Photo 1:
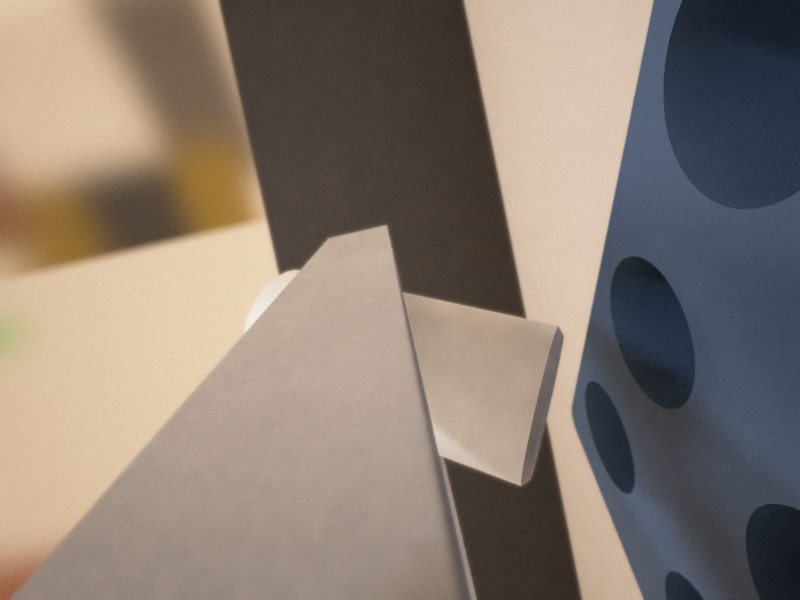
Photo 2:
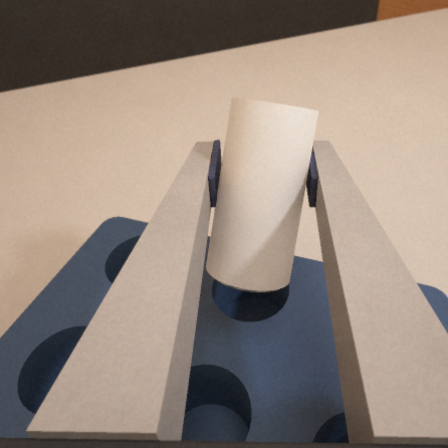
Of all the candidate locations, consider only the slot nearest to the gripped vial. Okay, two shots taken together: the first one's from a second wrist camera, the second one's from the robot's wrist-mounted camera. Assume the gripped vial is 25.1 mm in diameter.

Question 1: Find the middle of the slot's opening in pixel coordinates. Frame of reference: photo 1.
(645, 331)

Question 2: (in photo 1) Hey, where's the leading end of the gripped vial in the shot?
(547, 405)

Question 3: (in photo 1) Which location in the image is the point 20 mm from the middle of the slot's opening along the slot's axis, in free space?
(532, 352)

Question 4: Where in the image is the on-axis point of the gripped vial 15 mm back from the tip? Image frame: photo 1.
(456, 379)

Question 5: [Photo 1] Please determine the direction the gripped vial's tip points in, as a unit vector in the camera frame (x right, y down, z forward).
[0.89, 0.20, -0.40]

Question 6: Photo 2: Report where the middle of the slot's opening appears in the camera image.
(250, 287)

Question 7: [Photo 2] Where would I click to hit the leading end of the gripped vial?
(247, 275)

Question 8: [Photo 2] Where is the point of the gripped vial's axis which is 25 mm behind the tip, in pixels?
(260, 192)

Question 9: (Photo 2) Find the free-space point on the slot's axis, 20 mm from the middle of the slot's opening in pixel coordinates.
(249, 246)

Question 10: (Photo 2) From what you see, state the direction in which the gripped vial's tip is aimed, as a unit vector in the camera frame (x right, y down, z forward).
[-0.15, 0.98, 0.08]

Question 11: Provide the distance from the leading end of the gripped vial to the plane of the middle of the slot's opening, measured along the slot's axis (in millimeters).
21.5

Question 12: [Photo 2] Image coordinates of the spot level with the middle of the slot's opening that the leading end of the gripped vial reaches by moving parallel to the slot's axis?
(249, 320)

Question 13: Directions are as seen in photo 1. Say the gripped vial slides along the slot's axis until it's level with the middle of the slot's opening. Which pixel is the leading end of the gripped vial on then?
(690, 380)

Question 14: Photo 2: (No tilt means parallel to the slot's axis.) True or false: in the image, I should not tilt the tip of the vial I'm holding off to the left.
True

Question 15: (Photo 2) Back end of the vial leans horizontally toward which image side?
Right

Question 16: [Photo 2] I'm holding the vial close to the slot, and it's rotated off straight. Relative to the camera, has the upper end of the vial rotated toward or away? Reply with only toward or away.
away

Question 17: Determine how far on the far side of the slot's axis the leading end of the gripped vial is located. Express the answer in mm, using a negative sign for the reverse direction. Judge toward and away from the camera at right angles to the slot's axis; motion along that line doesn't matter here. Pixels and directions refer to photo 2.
-12.8

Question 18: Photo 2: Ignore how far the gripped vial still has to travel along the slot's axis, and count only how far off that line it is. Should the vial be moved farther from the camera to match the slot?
Yes
